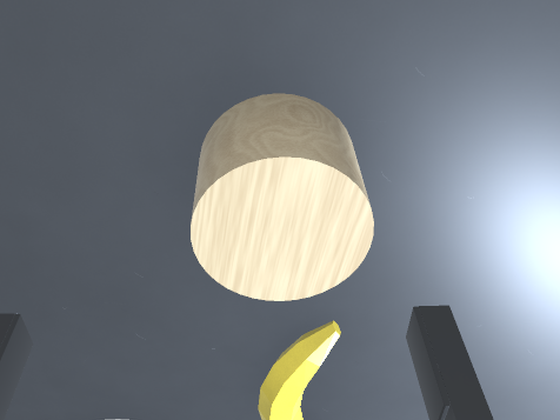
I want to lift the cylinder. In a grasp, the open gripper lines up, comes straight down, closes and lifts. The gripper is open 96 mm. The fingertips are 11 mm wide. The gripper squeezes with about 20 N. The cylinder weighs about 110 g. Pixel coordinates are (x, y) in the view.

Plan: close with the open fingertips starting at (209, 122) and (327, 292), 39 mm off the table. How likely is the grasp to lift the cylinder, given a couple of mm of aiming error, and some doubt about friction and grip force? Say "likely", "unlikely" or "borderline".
likely
